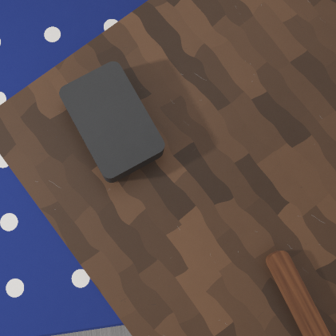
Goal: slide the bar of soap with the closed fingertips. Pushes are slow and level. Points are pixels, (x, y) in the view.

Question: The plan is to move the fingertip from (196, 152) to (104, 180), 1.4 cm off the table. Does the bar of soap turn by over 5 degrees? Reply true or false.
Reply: true
